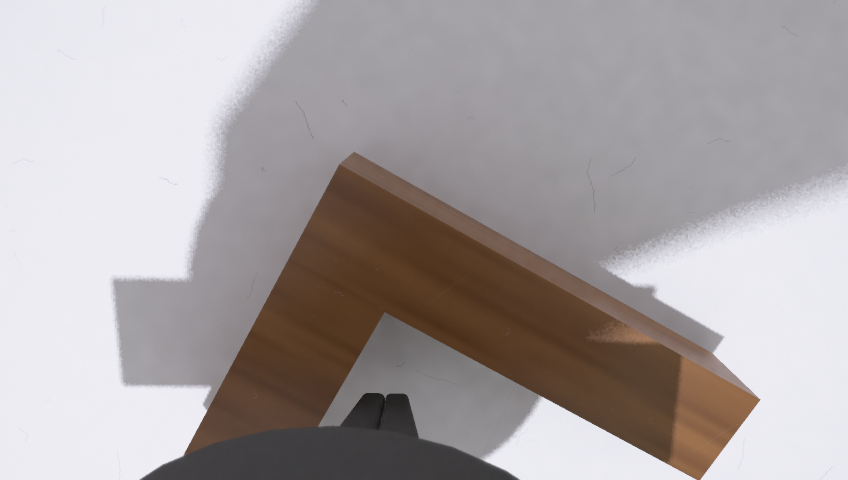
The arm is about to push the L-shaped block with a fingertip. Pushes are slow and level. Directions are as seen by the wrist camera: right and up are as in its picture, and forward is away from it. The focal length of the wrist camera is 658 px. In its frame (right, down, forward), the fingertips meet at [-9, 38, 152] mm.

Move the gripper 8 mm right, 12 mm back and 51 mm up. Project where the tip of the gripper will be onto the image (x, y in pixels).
[420, 177]

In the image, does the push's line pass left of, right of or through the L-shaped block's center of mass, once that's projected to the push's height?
Left of it

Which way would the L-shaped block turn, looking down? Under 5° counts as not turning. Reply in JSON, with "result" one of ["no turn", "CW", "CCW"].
{"result": "CW"}

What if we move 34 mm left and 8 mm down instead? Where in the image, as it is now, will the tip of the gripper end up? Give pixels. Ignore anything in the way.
[237, 436]

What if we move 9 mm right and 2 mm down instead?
[422, 411]
